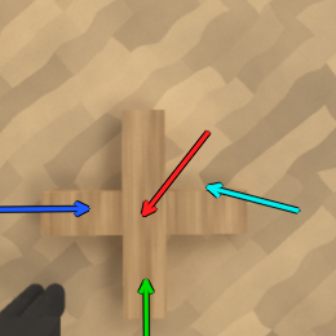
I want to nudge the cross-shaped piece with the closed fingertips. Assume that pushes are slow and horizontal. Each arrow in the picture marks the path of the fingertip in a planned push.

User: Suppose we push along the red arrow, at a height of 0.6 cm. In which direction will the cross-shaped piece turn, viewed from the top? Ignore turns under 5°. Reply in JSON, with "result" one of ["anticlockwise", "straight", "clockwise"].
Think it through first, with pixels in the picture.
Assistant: The push goes from [207, 132] to [144, 213].
In the picture, it goes mostly down.
The center of mass is at [144, 211].
The push's line passes through the center of mass.
Pushing down, through the center of mass, slides it with almost no turn.
Answer: {"result": "straight"}
